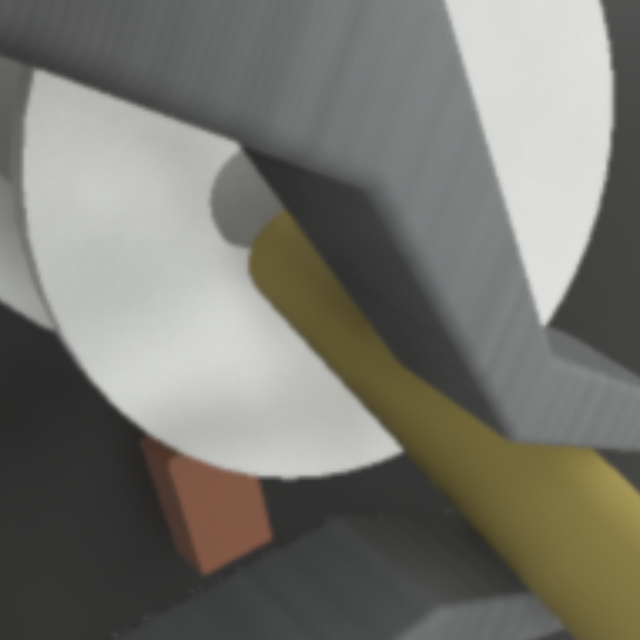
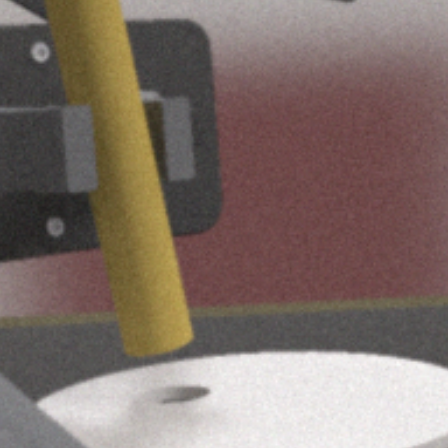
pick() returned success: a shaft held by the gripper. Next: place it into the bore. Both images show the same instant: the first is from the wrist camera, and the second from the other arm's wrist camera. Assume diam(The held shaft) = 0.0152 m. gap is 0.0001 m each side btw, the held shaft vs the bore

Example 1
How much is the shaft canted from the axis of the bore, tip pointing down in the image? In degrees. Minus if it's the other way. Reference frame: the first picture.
-10
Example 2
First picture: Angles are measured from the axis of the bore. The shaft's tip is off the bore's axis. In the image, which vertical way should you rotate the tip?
Down
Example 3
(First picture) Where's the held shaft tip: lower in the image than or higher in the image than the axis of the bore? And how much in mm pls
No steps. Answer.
Lower, 3.2 mm
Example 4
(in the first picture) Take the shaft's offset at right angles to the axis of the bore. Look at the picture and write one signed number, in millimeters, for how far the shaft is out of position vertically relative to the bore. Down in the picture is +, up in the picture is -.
+3.2 mm
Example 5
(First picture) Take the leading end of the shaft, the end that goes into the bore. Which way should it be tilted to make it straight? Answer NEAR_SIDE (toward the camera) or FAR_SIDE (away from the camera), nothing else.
FAR_SIDE
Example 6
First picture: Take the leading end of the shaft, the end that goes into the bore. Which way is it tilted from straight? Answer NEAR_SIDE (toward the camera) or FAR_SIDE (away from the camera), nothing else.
NEAR_SIDE
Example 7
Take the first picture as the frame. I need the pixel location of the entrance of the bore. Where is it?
(267, 201)
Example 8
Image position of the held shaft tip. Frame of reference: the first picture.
(306, 255)
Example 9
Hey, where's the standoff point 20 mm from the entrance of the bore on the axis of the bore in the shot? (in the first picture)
(361, 260)
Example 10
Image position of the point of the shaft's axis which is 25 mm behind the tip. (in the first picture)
(420, 372)
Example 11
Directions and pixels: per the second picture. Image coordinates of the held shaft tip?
(158, 343)
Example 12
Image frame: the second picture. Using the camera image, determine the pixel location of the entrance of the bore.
(176, 393)
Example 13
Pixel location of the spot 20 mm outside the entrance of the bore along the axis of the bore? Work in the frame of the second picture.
(170, 304)
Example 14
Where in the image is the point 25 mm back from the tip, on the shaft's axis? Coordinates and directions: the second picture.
(134, 234)
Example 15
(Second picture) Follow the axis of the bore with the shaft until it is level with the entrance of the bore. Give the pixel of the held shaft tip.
(162, 395)
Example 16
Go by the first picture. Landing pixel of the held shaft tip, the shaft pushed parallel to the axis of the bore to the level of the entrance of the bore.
(253, 220)
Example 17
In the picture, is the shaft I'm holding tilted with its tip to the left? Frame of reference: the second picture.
No
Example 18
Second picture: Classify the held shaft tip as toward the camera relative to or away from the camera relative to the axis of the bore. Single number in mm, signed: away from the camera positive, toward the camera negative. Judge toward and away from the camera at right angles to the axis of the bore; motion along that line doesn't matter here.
-0.7
